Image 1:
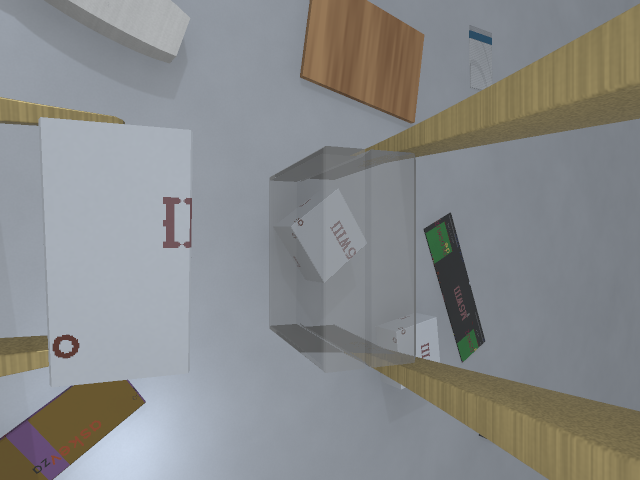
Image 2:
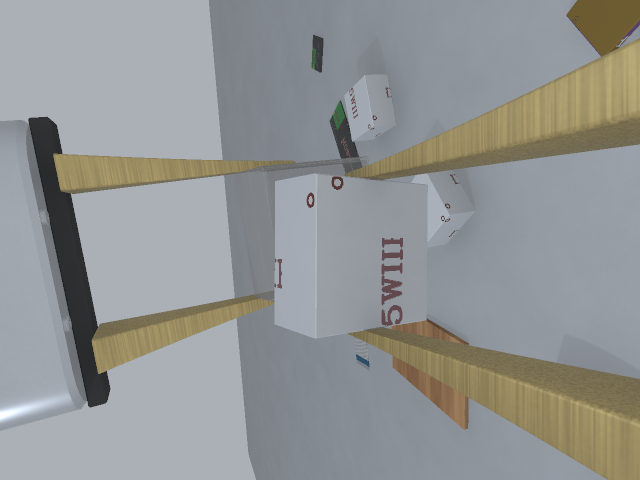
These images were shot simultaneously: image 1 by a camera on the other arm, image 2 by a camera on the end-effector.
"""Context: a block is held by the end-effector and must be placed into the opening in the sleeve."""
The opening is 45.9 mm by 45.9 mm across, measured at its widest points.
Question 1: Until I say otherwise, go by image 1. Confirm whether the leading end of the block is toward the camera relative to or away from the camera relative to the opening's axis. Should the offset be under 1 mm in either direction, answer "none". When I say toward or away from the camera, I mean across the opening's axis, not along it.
Toward
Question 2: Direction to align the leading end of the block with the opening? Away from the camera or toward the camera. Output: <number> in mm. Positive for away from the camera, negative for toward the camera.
21.1
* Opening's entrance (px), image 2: (329, 225)
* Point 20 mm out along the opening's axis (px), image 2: (363, 224)
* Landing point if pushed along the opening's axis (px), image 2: (283, 248)
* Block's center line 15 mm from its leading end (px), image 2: (364, 253)
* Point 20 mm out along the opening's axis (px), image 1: (214, 256)
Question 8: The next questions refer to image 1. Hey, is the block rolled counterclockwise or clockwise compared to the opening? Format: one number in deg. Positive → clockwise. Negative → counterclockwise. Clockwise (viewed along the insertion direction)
9.9
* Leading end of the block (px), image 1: (184, 236)
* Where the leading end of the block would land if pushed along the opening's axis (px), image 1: (318, 237)
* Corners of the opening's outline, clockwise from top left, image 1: (270, 180), (321, 153), (321, 364), (270, 325)
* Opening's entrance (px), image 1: (291, 255)
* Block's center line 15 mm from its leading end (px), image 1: (100, 236)
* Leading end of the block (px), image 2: (331, 251)
